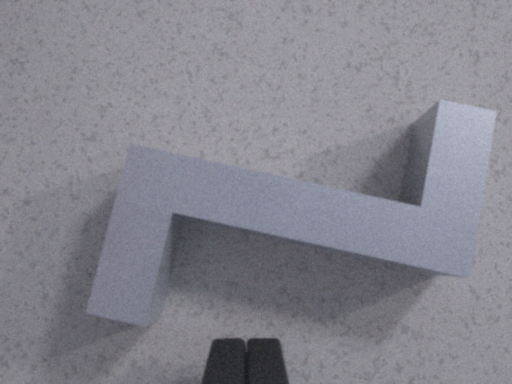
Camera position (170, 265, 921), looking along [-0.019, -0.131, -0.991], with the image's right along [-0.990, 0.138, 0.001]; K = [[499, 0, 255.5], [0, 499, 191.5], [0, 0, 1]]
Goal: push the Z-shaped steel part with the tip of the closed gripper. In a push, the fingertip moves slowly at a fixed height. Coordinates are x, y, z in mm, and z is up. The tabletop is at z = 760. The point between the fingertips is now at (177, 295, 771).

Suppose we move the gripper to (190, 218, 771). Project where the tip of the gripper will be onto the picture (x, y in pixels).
(173, 115)

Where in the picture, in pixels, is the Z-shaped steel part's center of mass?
(293, 213)

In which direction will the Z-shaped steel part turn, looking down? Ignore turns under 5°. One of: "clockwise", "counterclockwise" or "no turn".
clockwise
